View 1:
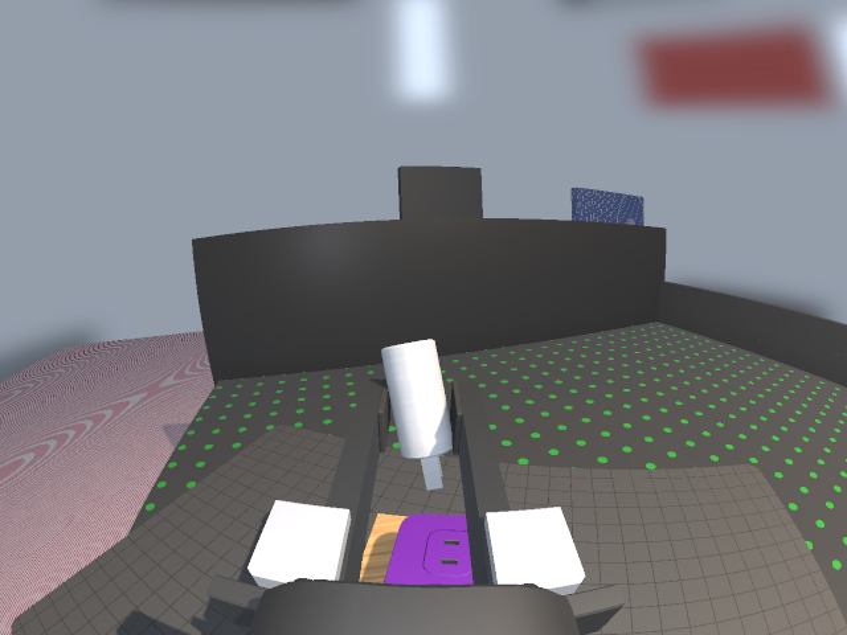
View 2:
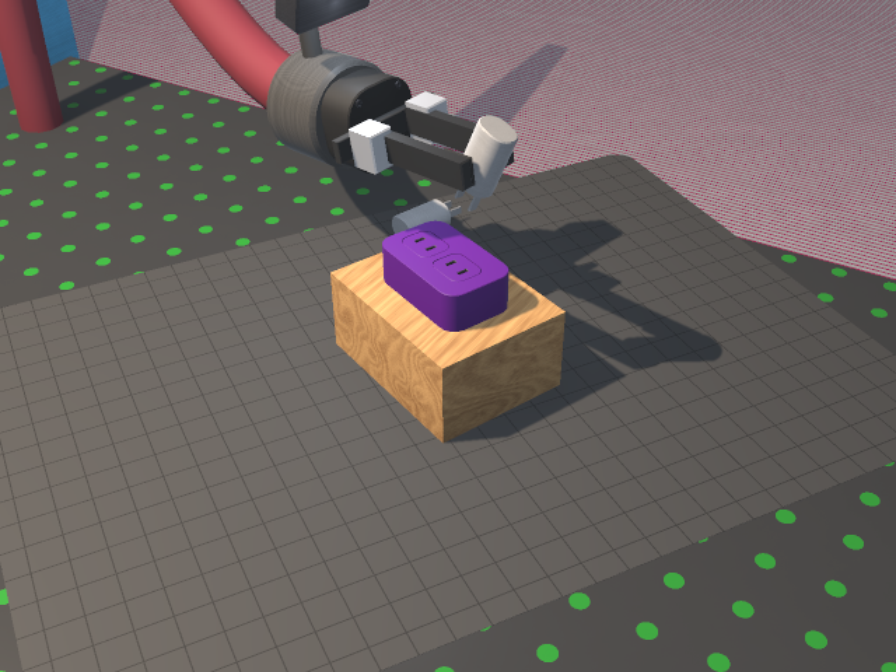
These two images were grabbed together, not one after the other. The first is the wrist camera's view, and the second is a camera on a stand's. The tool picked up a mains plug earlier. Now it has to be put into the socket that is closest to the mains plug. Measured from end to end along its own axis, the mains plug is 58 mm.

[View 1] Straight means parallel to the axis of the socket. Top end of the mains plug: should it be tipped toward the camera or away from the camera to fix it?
toward

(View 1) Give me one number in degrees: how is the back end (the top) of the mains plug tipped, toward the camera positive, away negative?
-19°

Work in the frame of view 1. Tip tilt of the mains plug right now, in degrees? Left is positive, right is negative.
-9°

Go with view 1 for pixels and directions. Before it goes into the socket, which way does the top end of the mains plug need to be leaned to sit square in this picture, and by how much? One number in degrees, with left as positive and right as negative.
-9°

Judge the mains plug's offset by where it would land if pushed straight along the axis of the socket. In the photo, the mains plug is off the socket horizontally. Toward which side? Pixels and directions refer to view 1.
The left side

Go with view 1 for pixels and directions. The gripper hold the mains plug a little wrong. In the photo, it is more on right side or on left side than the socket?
Left side

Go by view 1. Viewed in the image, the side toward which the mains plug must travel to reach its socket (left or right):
Right

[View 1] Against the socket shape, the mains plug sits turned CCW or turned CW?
CCW

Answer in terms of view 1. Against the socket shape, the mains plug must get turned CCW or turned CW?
CW
